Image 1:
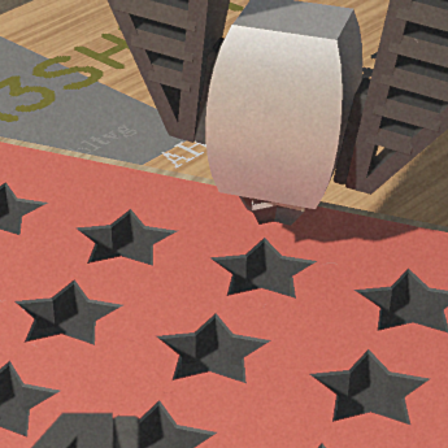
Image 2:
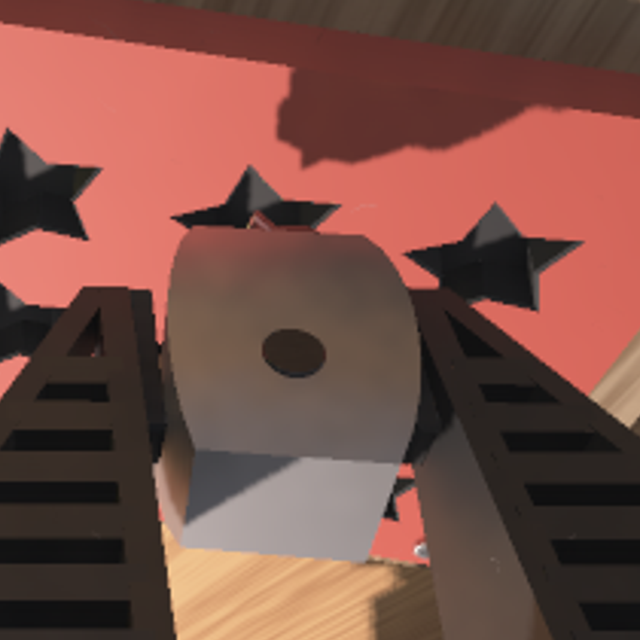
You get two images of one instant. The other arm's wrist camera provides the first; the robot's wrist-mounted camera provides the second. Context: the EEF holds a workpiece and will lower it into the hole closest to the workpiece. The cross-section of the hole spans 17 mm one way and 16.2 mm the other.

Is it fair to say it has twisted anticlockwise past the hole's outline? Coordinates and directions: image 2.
Yes

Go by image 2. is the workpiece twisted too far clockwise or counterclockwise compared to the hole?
counterclockwise

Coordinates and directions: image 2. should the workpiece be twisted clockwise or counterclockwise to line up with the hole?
clockwise

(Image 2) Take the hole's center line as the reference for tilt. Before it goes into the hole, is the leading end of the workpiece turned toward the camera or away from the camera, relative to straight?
away

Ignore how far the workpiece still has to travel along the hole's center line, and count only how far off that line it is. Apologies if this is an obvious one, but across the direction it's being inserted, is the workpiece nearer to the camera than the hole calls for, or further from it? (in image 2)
nearer

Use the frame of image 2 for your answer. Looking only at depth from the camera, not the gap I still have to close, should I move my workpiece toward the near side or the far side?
Toward the far side.

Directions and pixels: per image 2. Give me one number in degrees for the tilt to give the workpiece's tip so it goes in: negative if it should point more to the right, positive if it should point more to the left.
-3°

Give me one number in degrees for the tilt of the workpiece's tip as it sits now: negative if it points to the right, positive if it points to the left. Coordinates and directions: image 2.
+3°

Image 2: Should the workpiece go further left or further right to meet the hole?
left

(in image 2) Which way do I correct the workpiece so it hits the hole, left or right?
left

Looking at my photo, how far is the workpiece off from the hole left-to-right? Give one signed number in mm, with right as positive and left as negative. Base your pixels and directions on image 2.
+0.9 mm
